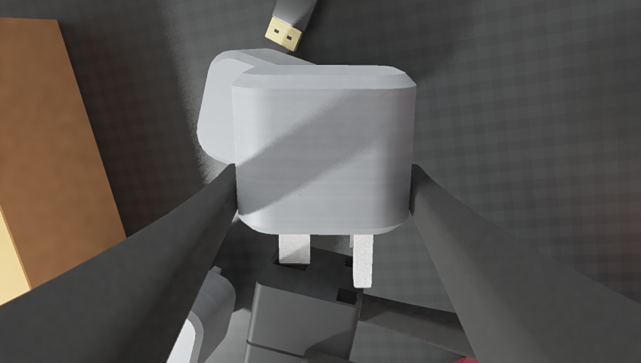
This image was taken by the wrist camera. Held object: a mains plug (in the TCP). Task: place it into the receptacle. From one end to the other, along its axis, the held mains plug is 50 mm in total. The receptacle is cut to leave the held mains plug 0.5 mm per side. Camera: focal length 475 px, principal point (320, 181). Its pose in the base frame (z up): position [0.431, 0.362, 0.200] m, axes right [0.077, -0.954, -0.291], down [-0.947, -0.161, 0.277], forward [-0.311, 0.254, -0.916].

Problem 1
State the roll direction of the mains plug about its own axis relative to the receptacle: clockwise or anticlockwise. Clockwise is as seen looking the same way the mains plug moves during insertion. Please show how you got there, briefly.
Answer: Across its tip, its midline runs from (280, 261) to (366, 261)
Matched to the receptacle, that would run from (281, 258) to (366, 264)
So it's rolled about 8° anticlockwise
Answer: Anticlockwise
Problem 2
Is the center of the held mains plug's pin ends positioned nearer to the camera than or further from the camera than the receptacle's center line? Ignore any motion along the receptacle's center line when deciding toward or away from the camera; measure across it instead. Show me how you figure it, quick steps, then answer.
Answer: Tip at (323, 261), receptacle at (317, 270)
Gap along the axis ≈ 4.1 mm
Pushed straight in, it lands at (320, 275)
Its miss has a component of 4.5 px nearer to the camera
Scale that way ≈ 1.55 px/mm
Offset = 4.5 / 1.55 = 2.9 mm
Answer: Nearer
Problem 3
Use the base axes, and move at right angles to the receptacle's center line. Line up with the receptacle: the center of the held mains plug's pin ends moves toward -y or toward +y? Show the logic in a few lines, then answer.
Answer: Move to the right ≈ -1.2 mm, along [-0.10, -0.97, -0.20]
Move further from the camera ≈ 2.9 mm, along [-0.08, 0.21, -0.98]
y: -1.2 × -0.97 + 2.9 × 0.21 = 1.8 mm
Answer: +y
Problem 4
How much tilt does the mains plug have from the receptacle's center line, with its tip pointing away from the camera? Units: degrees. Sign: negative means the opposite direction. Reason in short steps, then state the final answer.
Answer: If it were straight, the mains plug would be seen about 67° from end-on
It's seen about 63° from end-on
Its back end leans 67 - 63 = 4° nearer to the camera, so its tip points further from the camera
Answer: +4
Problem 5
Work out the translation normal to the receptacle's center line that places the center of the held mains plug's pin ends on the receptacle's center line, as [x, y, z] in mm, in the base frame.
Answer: [-0.1, 1.7, -2.6]
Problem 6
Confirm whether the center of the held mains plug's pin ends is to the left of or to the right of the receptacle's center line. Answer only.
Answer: Right
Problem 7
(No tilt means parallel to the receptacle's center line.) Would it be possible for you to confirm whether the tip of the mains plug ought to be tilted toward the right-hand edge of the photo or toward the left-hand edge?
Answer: It ought to be tilted toward the left-hand edge.
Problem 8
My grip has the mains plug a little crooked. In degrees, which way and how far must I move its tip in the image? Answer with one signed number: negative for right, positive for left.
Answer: 10°
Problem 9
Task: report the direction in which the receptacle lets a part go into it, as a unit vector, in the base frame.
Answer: [-0.99, 0.08, 0.10]
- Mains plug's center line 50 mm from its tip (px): (323, 70)
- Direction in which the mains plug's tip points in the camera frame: [0.00, 0.96, 0.29]
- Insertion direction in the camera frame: [-0.19, 0.95, 0.24]
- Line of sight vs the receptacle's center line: 66°
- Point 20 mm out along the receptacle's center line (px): (330, 201)
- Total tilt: 11°
